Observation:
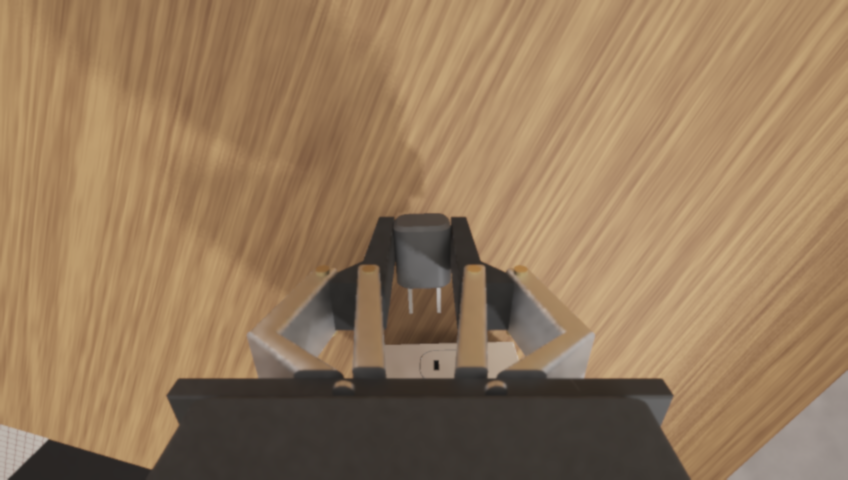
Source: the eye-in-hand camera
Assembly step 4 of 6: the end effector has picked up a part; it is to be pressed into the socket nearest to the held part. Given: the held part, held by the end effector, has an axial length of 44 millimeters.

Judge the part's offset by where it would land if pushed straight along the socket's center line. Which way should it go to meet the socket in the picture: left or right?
Right
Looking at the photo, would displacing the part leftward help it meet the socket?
No
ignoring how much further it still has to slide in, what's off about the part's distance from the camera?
it's too close
